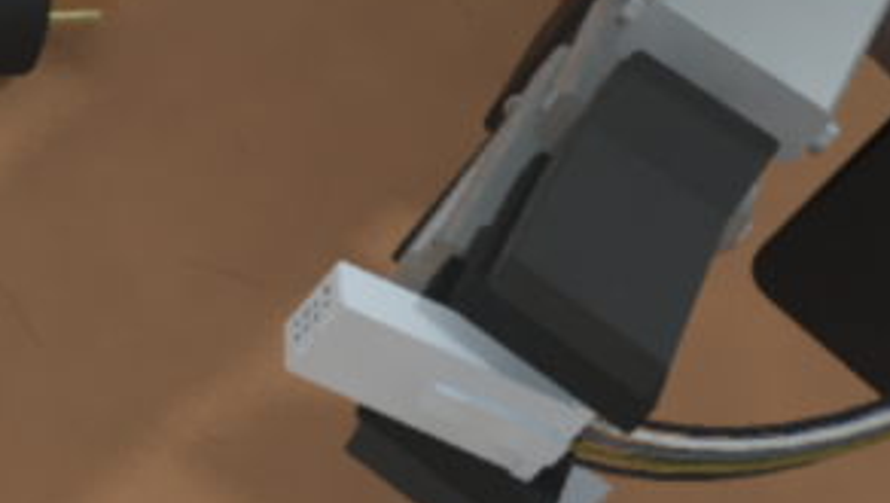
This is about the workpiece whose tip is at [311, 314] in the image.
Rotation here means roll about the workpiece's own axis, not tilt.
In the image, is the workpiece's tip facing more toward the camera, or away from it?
toward
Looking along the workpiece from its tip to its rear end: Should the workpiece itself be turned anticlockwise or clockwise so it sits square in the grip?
anticlockwise
